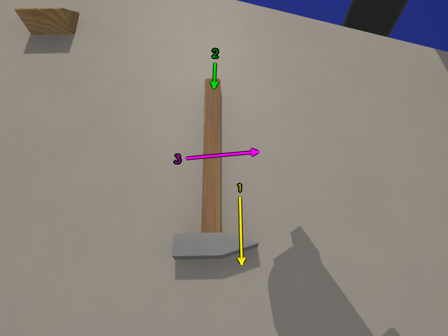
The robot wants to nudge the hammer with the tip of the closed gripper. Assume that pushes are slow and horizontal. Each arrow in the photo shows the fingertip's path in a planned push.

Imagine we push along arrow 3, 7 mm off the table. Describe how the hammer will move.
It slides, and turns clockwise by about 40° (seen from above).
